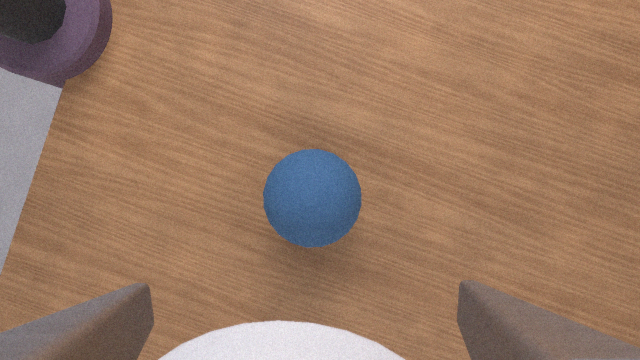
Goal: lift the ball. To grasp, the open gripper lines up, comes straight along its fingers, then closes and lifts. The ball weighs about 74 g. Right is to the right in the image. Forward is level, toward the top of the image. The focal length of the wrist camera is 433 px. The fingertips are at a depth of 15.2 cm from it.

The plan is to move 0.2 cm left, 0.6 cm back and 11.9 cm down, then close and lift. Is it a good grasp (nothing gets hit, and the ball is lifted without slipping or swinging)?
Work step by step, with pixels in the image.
Open fingertips: (226, 256) and (398, 254)
Their height above the table: 3.4 cm
Way in: clear.
The fingers overlap it by 0.6 cm from their tips.
They meet a corner or a slope.
That's too steep for friction to hold.
Answer: No

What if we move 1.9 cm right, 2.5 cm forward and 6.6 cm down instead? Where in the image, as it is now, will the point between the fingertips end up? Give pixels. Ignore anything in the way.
(349, 214)

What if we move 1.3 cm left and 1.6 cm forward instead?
(266, 256)
